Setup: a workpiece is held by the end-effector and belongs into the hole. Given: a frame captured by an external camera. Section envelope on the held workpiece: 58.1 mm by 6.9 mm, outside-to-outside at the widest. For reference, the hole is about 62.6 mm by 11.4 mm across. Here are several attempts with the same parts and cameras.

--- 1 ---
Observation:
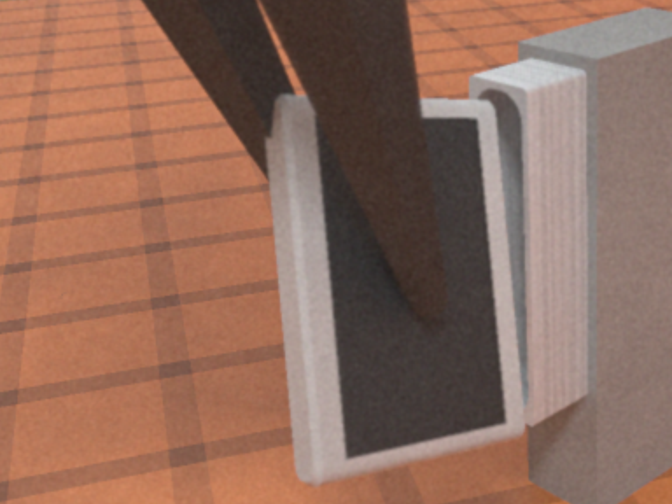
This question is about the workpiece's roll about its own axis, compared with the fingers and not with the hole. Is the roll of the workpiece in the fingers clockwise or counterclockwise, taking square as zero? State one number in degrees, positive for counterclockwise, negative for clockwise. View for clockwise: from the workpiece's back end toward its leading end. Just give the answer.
20
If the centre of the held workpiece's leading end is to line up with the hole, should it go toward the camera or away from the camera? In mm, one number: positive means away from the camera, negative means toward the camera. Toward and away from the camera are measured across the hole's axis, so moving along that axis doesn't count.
6.7
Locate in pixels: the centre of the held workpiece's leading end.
[500, 269]

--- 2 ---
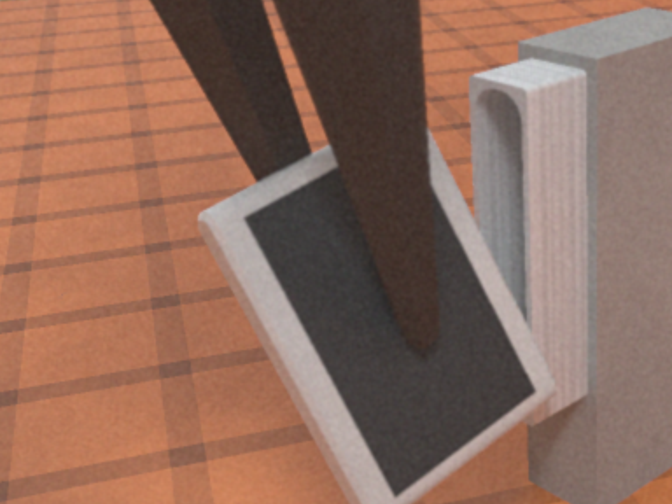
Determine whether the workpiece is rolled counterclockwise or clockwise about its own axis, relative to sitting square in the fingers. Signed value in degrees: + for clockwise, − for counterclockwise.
-25
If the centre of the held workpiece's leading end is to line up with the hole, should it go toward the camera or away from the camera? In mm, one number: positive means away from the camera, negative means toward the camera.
1.6
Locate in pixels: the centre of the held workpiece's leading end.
[482, 252]

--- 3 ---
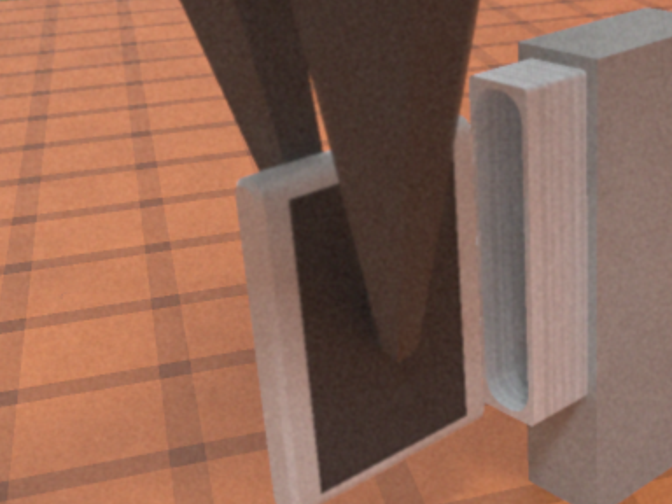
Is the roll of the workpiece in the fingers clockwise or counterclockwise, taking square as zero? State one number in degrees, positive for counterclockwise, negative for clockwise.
15
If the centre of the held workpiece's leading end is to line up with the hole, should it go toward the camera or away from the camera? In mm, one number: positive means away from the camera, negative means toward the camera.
0.3
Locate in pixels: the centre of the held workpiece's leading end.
[468, 271]

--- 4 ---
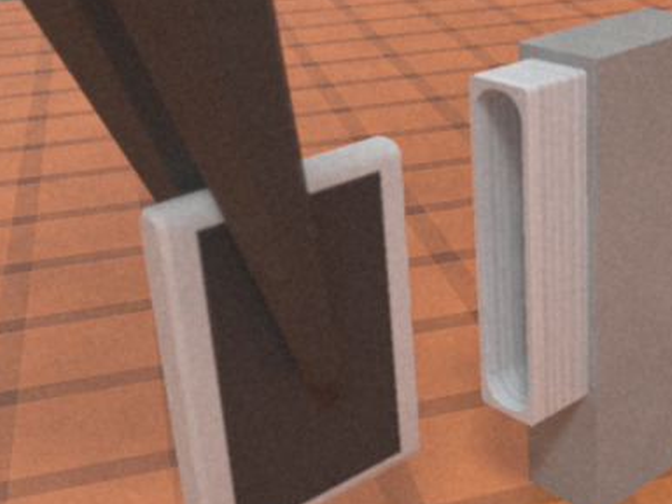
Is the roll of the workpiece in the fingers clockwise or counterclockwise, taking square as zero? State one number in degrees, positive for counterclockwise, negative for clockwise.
0
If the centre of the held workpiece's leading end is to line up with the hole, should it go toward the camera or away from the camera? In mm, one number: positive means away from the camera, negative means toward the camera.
0.0
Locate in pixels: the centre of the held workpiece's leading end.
[401, 301]

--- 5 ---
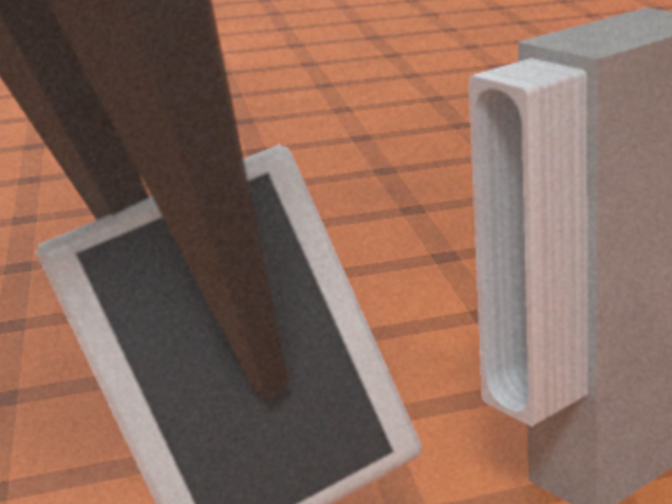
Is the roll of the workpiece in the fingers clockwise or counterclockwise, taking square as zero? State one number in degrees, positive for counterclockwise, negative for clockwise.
29
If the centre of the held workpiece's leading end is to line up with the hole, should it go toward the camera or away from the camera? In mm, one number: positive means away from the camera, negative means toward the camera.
-7.5
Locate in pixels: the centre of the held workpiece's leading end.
[353, 301]

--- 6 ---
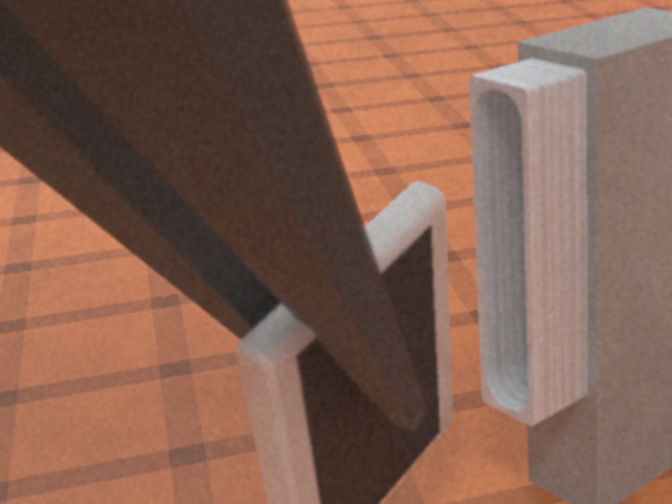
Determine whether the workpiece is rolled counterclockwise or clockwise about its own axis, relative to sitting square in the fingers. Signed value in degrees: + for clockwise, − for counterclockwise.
14
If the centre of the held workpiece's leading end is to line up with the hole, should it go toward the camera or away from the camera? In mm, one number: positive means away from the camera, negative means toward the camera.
-2.1
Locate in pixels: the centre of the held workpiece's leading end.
[436, 310]

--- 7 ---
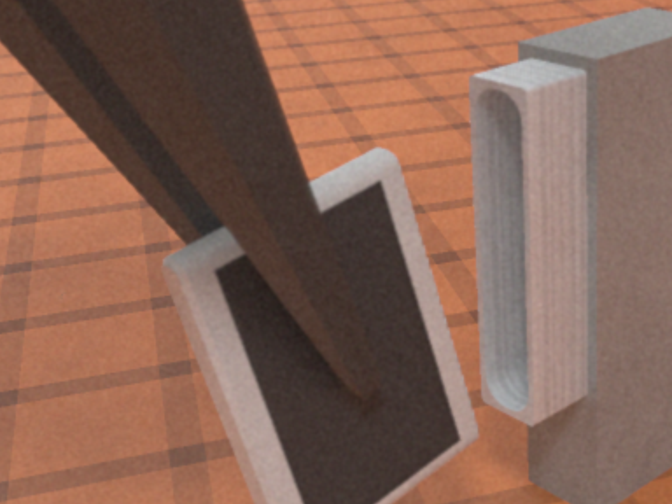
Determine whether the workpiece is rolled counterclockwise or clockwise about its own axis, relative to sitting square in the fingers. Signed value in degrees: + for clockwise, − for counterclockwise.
-8
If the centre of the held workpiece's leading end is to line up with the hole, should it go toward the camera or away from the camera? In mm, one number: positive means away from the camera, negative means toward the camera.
-4.2
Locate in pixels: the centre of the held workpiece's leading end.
[431, 299]

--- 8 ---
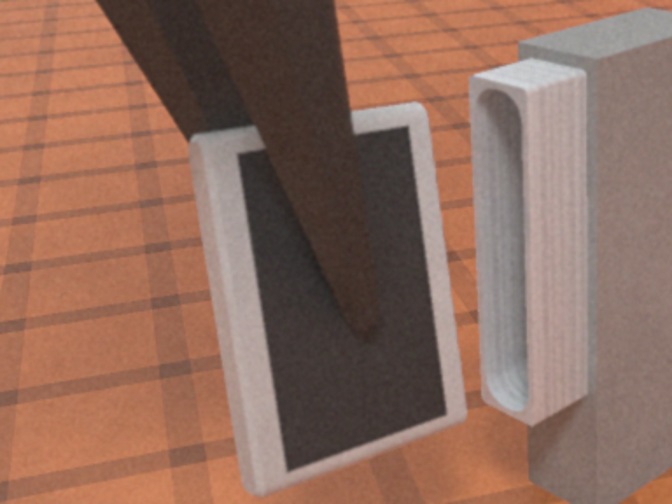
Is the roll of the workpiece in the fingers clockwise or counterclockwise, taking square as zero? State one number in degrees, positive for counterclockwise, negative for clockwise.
14
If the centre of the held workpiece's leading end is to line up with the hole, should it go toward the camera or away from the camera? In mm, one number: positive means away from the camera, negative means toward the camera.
-4.6
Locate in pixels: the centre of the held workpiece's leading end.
[439, 265]
